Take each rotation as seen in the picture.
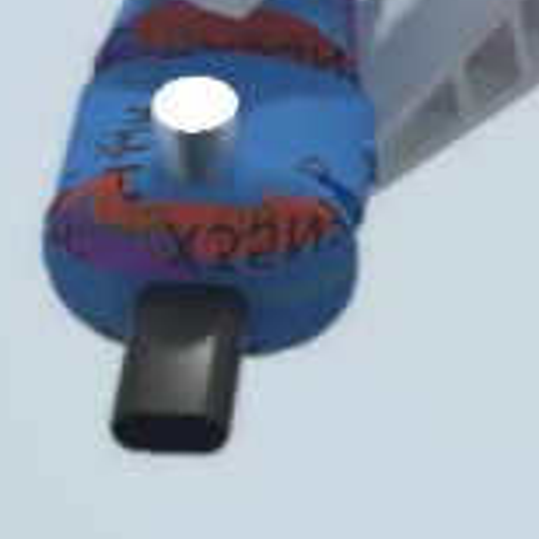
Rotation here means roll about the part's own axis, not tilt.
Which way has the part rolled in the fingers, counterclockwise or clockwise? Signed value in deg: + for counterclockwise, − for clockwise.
-11
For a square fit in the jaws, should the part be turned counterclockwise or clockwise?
counterclockwise
